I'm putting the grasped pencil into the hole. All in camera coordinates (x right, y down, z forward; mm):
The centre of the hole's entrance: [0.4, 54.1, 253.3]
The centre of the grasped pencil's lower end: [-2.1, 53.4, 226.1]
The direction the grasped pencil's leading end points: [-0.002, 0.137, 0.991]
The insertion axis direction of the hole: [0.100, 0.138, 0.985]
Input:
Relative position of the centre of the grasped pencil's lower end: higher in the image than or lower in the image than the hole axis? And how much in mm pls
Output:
lower, 3.0 mm

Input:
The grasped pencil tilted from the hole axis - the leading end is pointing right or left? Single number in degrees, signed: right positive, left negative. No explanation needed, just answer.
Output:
-6

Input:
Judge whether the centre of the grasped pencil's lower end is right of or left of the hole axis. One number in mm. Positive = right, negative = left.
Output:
+0.2
